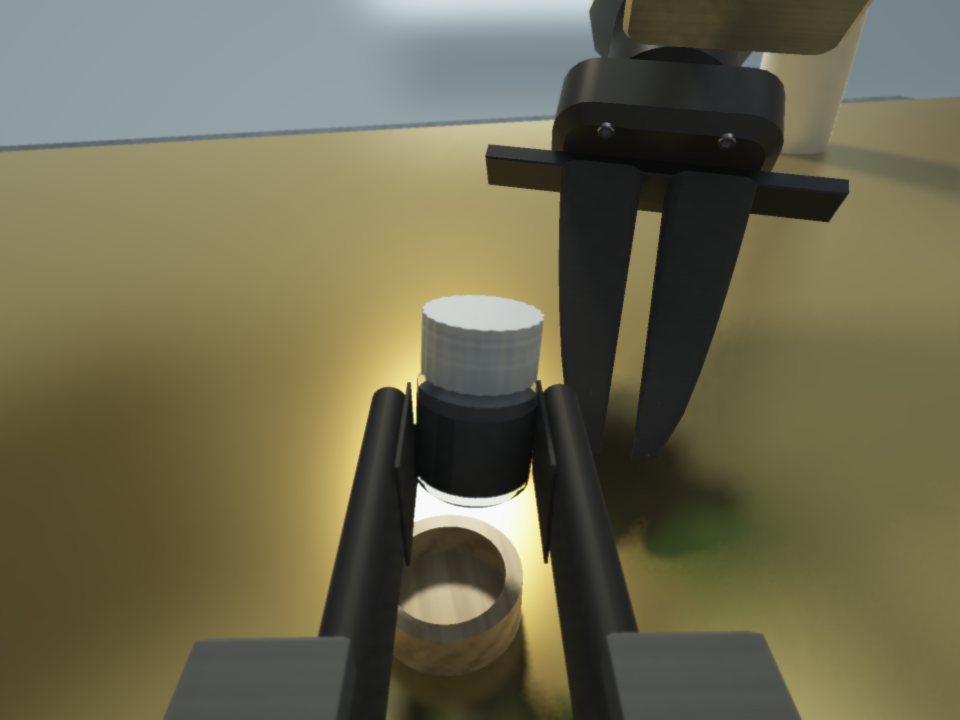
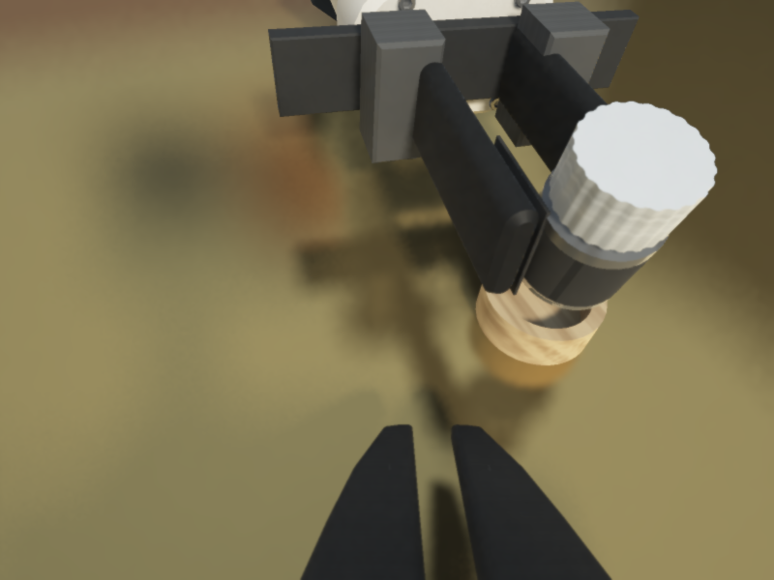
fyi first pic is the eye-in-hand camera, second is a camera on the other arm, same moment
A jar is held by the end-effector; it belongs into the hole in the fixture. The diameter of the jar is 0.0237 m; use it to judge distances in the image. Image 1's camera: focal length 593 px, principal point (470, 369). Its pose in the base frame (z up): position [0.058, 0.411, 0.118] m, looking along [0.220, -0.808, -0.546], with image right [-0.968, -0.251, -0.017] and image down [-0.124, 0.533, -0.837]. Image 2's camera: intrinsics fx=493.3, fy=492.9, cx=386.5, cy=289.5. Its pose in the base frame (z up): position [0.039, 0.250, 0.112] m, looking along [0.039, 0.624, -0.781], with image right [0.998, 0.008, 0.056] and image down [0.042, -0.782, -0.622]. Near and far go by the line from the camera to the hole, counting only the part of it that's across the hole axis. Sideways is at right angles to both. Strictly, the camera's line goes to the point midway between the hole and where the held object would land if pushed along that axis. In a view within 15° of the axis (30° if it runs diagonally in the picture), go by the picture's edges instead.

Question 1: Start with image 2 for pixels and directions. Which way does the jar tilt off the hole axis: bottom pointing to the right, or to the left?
left
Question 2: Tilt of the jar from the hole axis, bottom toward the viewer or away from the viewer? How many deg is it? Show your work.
Bottom at (564, 265)
30 mm back along its center line: (625, 179)
If it were straight, that would be at (621, 154)
The difference has a component of 18.7 px toward the viewer
At about 3.27 px/mm, that's 18.7 / 3.27 = 5.7 mm
Its rear end leans asin(5.7 / 30) = 11° that way, so its bottom points away from the viewer
So: 11° away
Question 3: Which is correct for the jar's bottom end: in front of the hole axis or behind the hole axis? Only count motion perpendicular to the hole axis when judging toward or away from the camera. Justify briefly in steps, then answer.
Image 2: bottom at (564, 265), hole at (545, 289)
Image 1: bottom at (471, 480), hole at (447, 571)
Let g be the gap along the axis, d the offset away from image 2's camera, and s the offset to the right in image 2
s ≈ 1.5 mm
In image 2 it looks 6.5 mm out along the axis: 0.69 g + 0.73 d - 0.01 s = 6.5
In image 1 it looks 17.4 mm out along the axis: 0.62 g - 0.51 d + 0.6 s = 17.4
Solving: g = 19.1 mm, d = -9.1 mm
So: in front
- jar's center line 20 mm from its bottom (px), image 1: (477, 392)
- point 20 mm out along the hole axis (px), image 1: (443, 504)
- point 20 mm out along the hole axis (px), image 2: (571, 236)
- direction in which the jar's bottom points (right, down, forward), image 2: [-0.03, 0.45, 0.89]
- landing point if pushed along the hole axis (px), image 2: (538, 315)
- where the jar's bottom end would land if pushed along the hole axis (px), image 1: (472, 543)
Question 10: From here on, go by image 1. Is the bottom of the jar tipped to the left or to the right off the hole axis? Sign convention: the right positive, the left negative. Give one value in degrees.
-5
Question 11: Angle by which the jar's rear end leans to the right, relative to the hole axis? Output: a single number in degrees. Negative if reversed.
5
